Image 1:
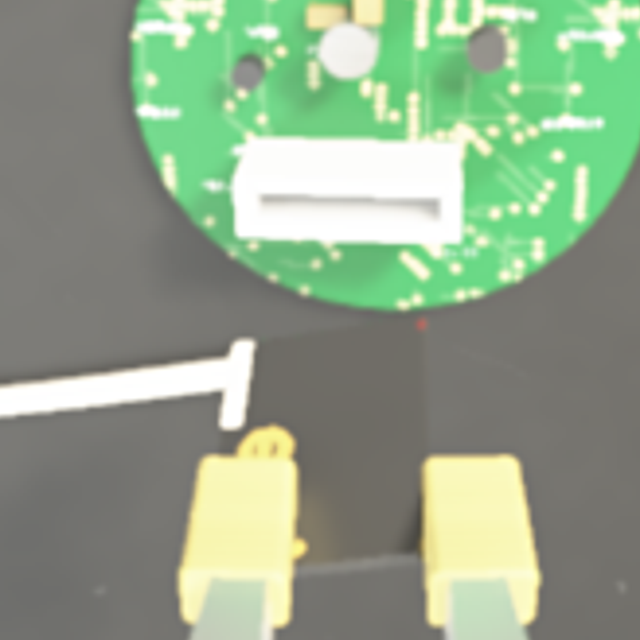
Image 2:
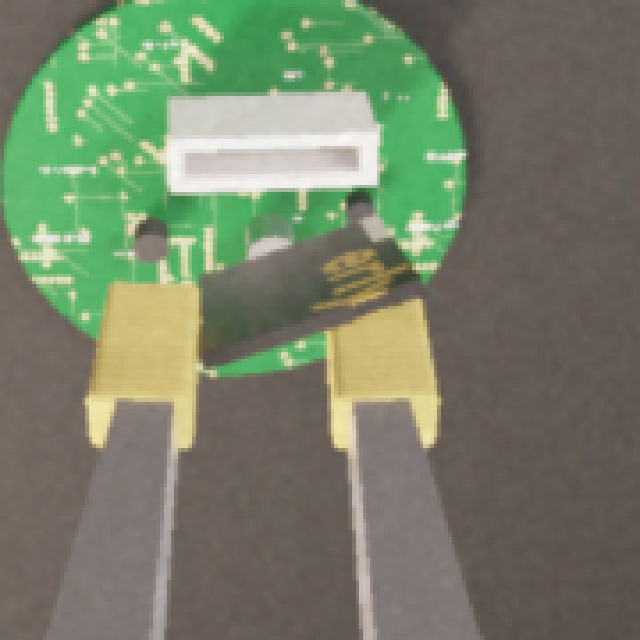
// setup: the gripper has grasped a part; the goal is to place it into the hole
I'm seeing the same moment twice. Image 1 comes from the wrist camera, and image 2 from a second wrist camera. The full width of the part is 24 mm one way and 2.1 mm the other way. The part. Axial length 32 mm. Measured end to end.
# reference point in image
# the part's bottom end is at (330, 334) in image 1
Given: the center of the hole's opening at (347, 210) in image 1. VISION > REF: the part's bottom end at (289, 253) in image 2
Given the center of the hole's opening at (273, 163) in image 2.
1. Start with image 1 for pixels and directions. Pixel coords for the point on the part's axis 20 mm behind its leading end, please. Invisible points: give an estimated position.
(318, 475)
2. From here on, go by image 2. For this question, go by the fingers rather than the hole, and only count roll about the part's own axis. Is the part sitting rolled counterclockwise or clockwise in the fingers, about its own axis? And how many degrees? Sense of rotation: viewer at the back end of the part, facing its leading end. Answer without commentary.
counterclockwise, 19°
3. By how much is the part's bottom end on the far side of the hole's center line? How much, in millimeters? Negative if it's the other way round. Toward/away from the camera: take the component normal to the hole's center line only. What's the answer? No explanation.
-2.8
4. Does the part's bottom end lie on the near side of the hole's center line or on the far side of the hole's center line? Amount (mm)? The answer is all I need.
near side, 2.8 mm
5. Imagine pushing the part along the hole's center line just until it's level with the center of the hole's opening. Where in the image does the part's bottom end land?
(272, 147)
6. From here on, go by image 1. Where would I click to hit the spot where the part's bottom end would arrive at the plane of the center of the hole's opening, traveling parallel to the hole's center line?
(348, 227)
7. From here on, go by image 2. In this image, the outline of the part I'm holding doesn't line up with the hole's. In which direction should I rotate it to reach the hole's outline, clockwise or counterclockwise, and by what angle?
Clockwise, 18°.
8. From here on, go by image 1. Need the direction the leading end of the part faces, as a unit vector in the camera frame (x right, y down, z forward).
[0.05, -0.62, 0.78]
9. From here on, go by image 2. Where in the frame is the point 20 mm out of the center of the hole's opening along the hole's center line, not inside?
(285, 236)
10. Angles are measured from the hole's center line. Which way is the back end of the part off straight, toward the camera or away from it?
Toward the camera, by 20°.
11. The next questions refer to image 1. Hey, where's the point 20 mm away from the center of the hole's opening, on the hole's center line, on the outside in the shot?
(334, 280)
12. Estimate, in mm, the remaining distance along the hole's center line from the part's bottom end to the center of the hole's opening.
28.1 mm
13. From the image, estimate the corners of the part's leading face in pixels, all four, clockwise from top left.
(234, 343), (424, 312), (429, 323), (241, 353)
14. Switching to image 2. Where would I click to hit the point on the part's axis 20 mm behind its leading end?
(303, 295)
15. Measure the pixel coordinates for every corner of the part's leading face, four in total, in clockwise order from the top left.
(197, 275), (376, 214), (382, 229), (202, 290)
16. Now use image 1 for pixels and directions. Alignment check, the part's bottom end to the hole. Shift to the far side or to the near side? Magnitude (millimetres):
near side, 2.7 mm
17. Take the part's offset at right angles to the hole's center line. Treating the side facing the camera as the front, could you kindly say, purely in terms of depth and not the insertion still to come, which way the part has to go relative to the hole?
Toward the front
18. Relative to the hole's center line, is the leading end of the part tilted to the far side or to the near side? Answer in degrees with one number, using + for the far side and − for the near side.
-20
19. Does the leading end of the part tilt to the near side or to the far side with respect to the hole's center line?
near side
